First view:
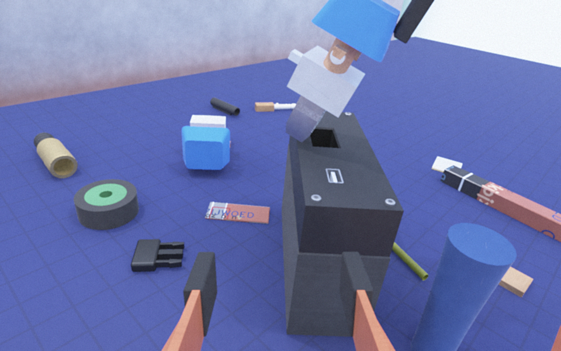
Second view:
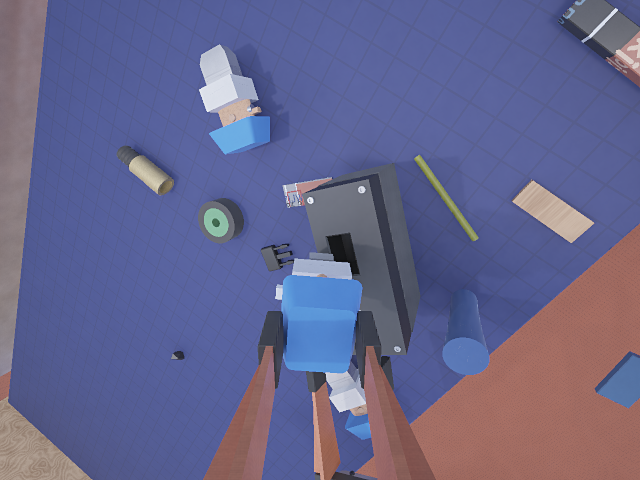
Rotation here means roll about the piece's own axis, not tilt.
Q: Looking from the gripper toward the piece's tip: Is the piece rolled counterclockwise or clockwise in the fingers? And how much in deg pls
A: 5° clockwise
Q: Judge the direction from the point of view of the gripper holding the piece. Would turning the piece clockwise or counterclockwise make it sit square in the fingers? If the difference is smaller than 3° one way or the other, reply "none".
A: Counterclockwise
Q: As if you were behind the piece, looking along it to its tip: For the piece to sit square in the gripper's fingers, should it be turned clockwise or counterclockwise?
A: Counterclockwise
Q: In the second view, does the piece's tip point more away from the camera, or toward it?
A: Away
